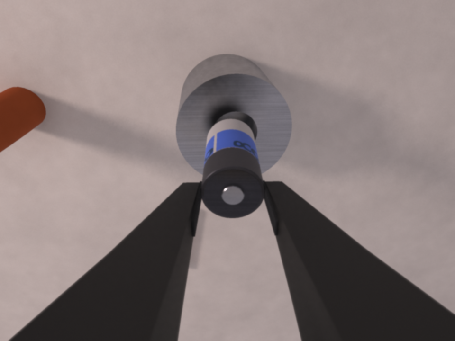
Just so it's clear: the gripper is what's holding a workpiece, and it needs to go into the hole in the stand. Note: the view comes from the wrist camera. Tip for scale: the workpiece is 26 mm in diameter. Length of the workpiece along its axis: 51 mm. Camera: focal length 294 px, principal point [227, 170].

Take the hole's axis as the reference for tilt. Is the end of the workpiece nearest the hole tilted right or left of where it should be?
right
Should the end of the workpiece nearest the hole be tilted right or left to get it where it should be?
left
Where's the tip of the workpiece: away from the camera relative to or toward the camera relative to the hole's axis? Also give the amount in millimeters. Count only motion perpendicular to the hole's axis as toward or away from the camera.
2.7 mm toward
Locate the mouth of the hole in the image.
[235, 133]
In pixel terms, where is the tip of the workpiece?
[230, 140]
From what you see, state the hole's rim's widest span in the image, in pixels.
45
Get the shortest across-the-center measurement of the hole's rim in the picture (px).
41
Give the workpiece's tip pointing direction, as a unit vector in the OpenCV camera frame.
[-0.01, -0.52, 0.86]
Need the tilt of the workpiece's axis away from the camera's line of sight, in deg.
25
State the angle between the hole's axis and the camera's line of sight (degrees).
25
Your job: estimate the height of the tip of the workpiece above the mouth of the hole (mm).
14.4
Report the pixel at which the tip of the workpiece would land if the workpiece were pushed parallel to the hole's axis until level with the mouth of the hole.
[228, 130]
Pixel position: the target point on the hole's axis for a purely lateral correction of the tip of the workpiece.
[237, 143]
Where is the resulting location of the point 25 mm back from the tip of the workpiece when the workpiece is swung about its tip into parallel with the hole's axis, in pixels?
[235, 163]
